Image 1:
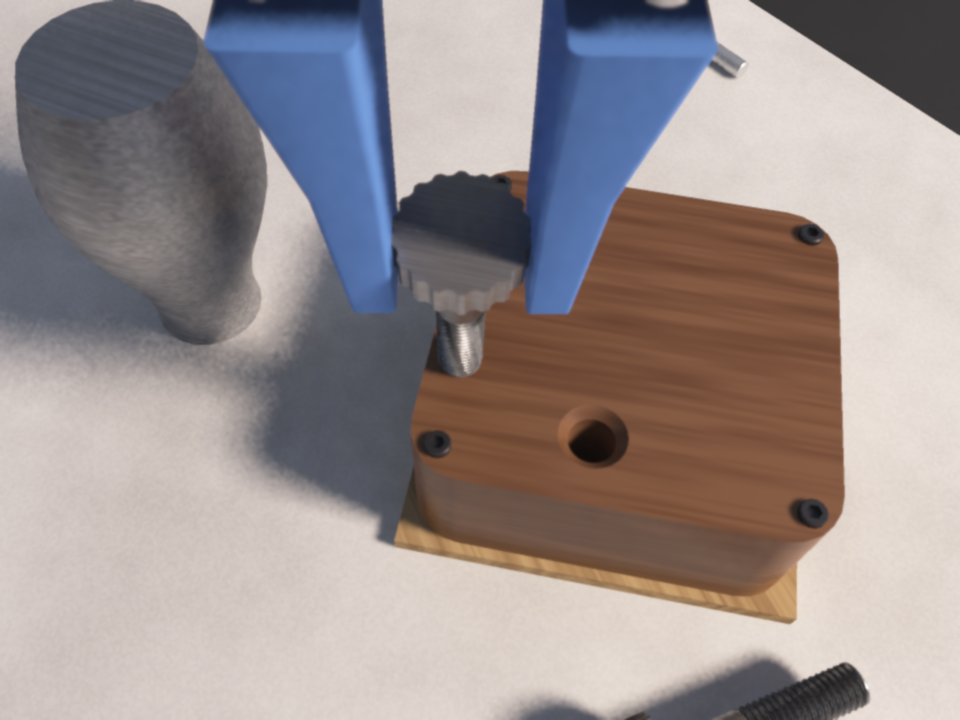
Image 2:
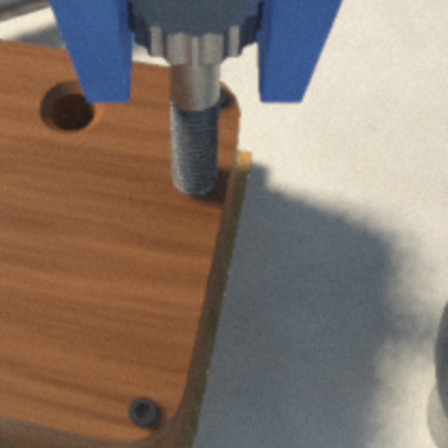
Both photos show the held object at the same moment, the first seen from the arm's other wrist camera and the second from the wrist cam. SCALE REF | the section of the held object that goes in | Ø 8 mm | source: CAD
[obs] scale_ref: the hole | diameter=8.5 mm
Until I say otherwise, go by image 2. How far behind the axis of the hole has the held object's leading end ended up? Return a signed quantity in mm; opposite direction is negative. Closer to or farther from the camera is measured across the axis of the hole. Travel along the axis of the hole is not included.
-18.2
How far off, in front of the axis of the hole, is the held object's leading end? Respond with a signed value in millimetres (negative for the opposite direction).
18.2
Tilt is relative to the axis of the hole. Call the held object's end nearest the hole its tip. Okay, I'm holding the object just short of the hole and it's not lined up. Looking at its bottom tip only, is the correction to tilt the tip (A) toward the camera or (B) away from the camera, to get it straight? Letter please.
B
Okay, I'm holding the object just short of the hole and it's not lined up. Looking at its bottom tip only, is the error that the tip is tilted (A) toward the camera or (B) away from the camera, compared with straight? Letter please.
A
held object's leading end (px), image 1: (460, 358)
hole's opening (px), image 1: (593, 436)
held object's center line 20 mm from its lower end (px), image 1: (460, 309)
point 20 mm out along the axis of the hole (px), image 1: (610, 377)
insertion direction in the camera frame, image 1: [-0.02, 0.52, 0.85]
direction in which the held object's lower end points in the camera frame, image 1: [-0.03, 0.39, 0.92]
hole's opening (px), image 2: (71, 107)
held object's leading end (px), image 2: (194, 178)
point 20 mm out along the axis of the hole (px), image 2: (58, 42)
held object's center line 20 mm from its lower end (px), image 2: (194, 102)
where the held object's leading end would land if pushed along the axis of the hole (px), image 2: (194, 180)
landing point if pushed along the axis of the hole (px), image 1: (460, 360)
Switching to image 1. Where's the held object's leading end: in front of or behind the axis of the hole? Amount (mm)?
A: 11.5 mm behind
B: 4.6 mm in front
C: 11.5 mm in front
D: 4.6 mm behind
A
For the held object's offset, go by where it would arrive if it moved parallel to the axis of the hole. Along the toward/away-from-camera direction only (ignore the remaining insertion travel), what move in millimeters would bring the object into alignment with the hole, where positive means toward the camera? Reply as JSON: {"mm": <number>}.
{"mm": 11.5}
